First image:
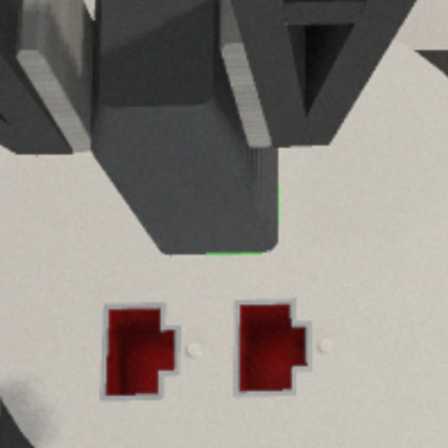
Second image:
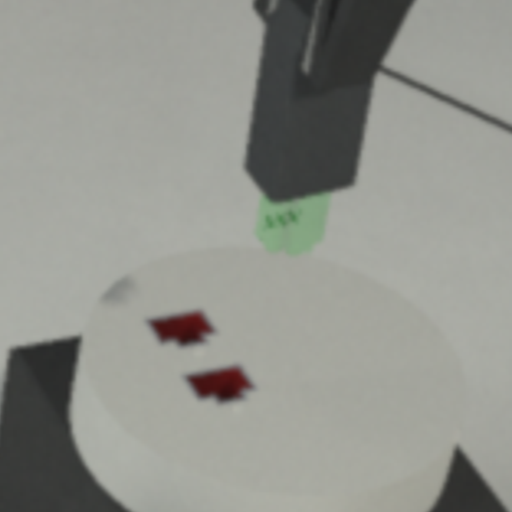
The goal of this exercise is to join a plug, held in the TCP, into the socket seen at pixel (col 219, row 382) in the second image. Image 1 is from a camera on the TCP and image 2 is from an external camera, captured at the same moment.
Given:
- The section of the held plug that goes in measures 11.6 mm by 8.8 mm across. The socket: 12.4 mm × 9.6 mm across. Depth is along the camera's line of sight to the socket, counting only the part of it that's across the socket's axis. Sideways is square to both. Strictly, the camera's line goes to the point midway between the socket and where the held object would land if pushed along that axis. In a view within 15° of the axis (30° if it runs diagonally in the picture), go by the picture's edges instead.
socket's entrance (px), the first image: (265, 347)
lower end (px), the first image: (234, 208)
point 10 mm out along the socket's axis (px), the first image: (258, 330)
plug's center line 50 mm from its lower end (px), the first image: (168, 57)
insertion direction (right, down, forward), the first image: [0.00, 0.34, 0.94]
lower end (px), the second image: (288, 238)
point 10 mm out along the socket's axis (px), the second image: (227, 345)
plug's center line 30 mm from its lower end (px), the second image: (309, 114)
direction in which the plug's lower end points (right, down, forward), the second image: [-0.01, 0.70, 0.71]
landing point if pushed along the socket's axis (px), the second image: (257, 373)
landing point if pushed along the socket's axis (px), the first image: (262, 286)
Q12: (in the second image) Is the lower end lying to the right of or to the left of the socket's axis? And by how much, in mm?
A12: right, 7 mm
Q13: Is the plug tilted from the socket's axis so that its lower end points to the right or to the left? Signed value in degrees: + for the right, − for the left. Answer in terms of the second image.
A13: +3
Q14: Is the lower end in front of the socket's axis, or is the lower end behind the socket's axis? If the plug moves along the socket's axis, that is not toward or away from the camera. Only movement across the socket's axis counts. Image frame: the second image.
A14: behind
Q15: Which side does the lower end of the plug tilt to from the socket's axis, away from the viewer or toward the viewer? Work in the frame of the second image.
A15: away
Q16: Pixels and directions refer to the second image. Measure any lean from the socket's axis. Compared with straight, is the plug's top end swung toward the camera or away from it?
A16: The top end is swung toward the camera.
